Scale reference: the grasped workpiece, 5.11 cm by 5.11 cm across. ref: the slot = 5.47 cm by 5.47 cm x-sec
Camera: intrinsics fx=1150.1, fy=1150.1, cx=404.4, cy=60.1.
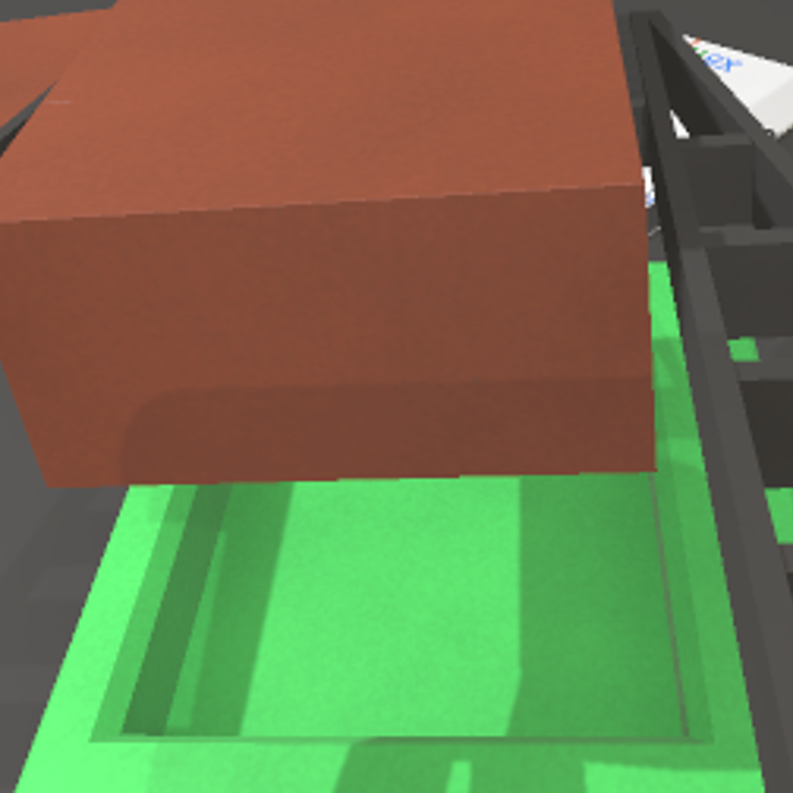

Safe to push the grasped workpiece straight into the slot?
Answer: Yes. It's lined up and straight, so push it straight in.
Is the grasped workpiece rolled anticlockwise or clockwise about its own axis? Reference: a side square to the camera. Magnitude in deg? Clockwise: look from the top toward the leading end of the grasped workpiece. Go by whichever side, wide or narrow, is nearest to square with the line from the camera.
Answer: 12 deg clockwise
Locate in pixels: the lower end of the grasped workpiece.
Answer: (374, 285)
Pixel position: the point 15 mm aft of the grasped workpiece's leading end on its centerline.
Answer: (353, 161)
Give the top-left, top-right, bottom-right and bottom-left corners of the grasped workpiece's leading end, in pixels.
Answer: (195, 166), (610, 139), (657, 473), (47, 489)
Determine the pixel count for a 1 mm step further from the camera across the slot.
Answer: 6.8
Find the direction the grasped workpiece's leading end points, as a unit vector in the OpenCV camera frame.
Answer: [0.13, 0.89, 0.45]
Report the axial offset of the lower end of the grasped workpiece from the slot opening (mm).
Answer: 30.9
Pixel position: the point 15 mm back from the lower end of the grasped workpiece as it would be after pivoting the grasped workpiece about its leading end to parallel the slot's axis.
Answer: (352, 161)
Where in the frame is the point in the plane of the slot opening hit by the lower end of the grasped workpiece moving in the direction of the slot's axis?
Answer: (413, 501)
